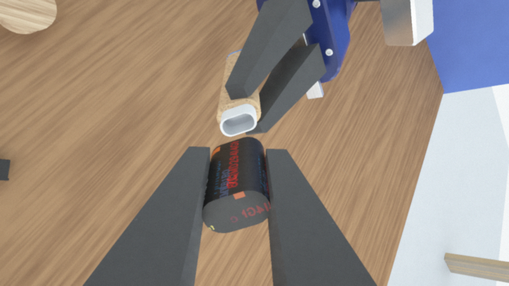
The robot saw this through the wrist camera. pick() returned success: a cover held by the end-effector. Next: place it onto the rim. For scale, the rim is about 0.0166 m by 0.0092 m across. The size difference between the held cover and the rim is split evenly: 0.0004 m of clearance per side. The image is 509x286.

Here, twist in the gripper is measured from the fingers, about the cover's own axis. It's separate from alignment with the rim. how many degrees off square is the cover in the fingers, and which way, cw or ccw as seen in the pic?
22° ccw
